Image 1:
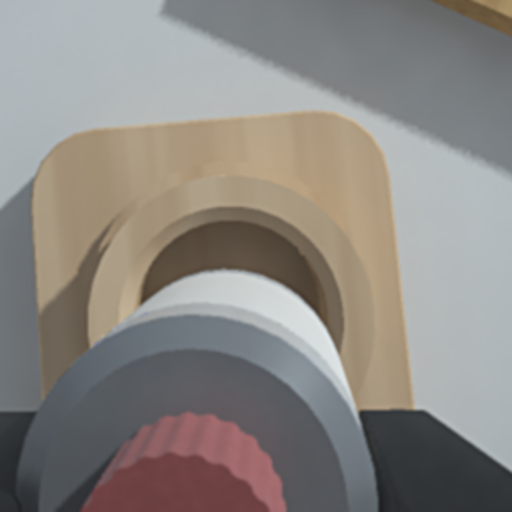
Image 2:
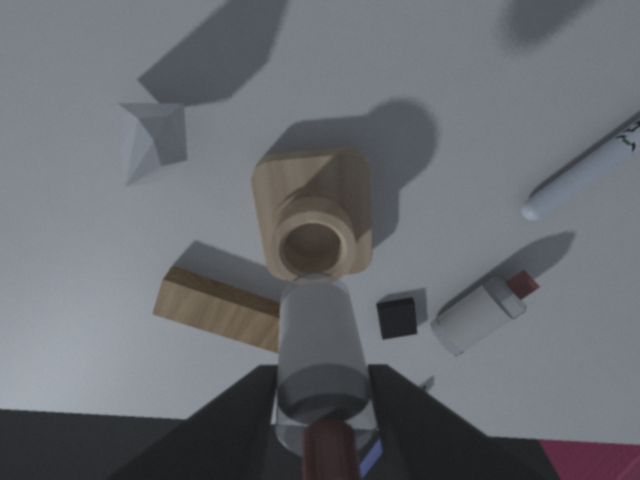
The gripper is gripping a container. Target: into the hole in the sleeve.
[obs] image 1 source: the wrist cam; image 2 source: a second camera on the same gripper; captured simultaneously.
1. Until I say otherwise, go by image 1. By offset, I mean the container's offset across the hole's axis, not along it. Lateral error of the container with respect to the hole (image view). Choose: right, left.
Left
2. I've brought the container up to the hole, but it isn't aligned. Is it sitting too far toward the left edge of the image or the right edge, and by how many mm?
The left edge, 0.8 mm
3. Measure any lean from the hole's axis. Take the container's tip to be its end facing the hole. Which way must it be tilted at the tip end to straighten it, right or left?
left
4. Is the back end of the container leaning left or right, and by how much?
Left, 3°
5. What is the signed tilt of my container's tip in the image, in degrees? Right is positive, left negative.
3°
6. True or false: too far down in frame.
True
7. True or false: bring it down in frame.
False
